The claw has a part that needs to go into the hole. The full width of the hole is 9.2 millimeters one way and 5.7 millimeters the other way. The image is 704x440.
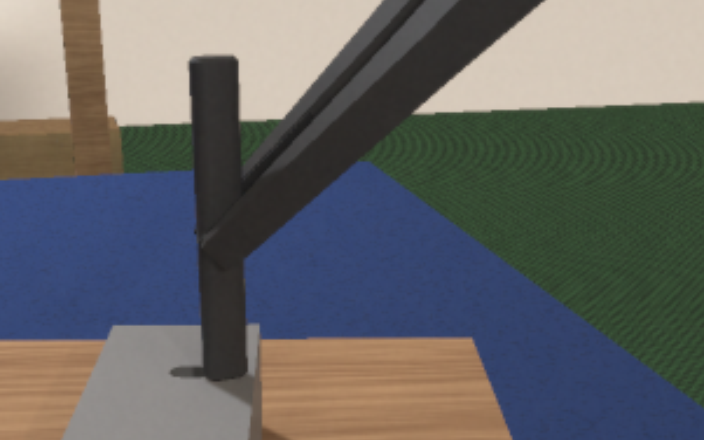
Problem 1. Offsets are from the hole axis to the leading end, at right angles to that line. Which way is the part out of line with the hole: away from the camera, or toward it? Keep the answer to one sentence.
It is out of line toward the camera.
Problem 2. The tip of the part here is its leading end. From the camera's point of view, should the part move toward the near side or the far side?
Toward the far side.
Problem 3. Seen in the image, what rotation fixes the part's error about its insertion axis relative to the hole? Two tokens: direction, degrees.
clockwise 23
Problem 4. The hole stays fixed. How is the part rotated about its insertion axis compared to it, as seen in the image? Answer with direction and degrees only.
counterclockwise 23 degrees
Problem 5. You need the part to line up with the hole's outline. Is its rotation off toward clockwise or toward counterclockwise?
It's off toward counterclockwise.
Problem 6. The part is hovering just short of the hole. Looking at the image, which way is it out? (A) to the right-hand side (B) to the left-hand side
A
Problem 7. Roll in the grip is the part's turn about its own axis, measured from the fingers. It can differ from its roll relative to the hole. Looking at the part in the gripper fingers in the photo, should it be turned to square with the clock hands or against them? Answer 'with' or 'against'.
with
